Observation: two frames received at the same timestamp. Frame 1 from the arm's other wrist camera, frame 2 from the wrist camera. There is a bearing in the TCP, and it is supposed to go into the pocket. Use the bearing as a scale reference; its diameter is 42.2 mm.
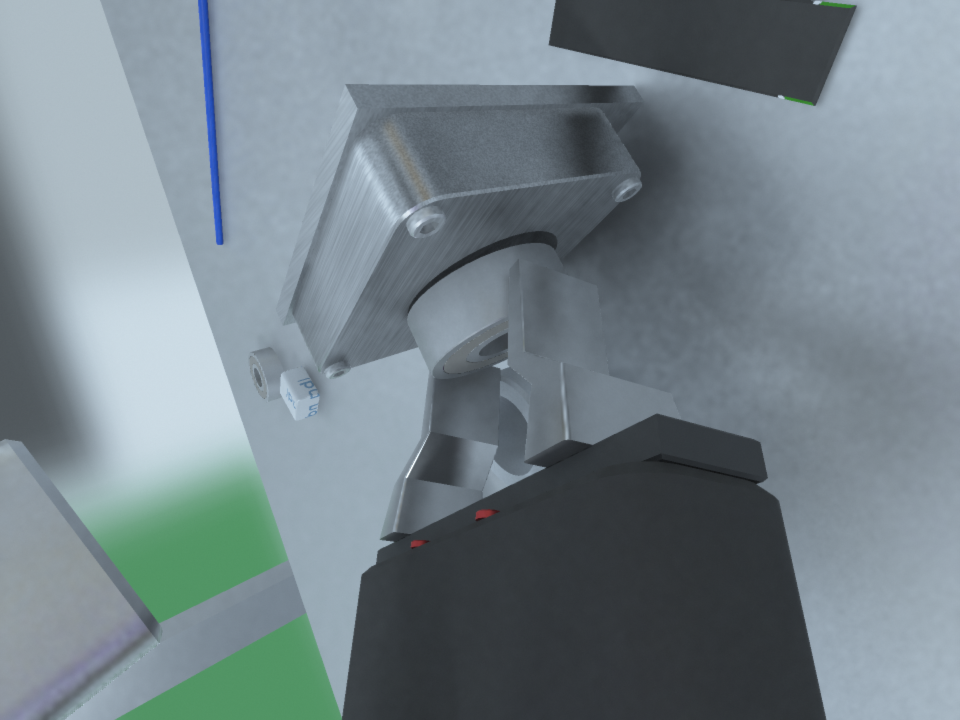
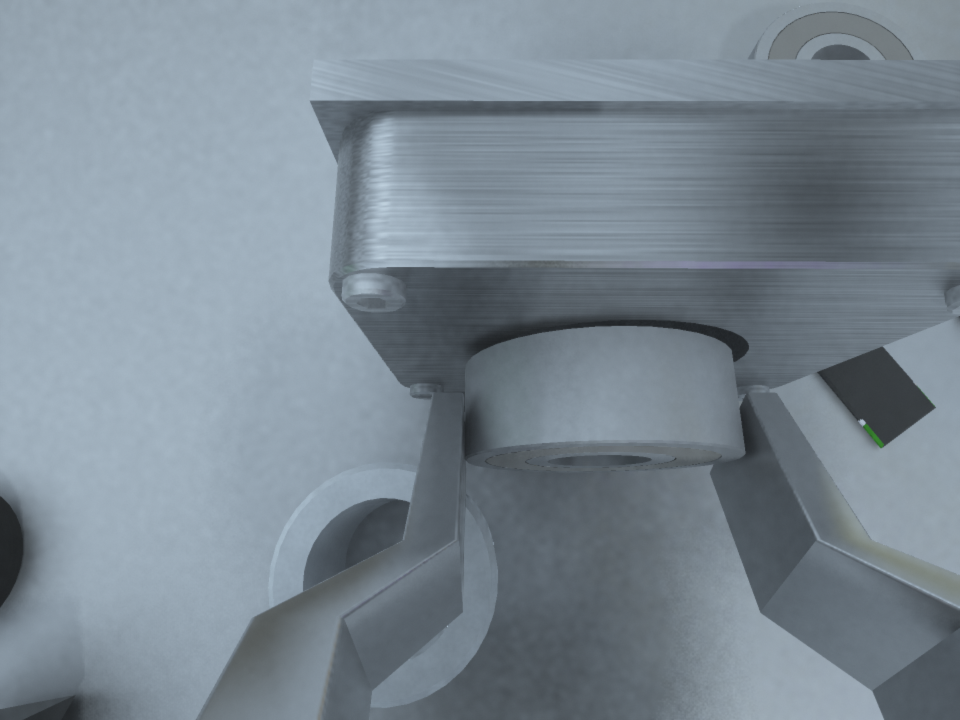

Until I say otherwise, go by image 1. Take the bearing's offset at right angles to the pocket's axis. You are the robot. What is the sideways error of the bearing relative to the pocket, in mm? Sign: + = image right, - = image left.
-1.5 mm
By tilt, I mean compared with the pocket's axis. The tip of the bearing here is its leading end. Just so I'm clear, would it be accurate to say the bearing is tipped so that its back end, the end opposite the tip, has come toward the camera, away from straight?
Yes
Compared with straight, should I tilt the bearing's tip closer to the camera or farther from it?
Closer to the camera.
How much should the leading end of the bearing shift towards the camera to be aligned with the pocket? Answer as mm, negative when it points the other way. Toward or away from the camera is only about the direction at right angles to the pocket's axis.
+1.8
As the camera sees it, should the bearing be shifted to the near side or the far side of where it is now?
the near side
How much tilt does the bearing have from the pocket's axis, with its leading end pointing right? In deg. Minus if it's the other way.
+1.4
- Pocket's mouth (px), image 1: [483, 281]
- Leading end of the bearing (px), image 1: [482, 290]
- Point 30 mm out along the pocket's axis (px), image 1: [538, 384]
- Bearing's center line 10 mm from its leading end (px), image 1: [499, 324]
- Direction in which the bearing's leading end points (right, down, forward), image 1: [-0.42, -0.88, 0.23]
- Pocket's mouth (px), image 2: [607, 360]
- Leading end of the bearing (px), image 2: [593, 369]
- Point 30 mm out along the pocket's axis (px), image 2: [616, 552]
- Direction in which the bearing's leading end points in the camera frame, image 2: [0.00, -0.96, 0.29]
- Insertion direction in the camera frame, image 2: [0.01, -0.97, 0.25]
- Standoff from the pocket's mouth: 1.5 mm
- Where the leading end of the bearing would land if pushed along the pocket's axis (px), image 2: [592, 360]
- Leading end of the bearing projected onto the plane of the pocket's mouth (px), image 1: [479, 285]
